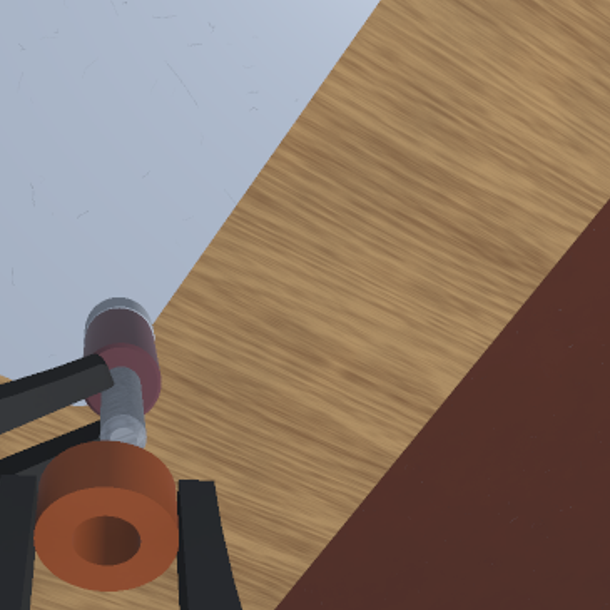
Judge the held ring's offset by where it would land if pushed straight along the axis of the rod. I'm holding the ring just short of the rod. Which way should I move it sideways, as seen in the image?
Right.

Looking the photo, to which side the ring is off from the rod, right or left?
Left

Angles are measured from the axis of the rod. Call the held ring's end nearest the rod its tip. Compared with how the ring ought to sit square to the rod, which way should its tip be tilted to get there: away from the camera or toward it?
Away from the camera
